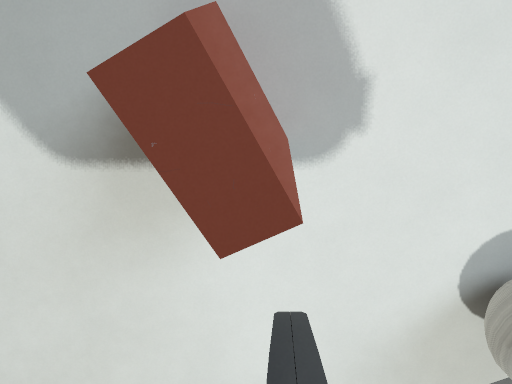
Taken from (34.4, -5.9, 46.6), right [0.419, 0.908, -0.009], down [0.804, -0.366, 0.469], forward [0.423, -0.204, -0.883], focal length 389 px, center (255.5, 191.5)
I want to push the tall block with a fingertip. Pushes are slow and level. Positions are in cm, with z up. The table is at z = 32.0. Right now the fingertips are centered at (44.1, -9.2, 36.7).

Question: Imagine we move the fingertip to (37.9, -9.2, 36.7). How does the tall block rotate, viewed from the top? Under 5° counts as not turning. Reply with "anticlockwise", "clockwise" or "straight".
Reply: clockwise

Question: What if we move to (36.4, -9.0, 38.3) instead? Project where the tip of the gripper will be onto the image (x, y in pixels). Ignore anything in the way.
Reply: (171, 139)

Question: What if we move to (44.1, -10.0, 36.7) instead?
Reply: (268, 325)

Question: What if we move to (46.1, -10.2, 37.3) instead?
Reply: (287, 376)

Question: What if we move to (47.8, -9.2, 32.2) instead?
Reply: (311, 298)

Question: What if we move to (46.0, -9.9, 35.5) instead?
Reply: (289, 333)

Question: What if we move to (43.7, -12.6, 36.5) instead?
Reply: (198, 334)

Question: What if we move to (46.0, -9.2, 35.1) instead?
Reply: (304, 318)
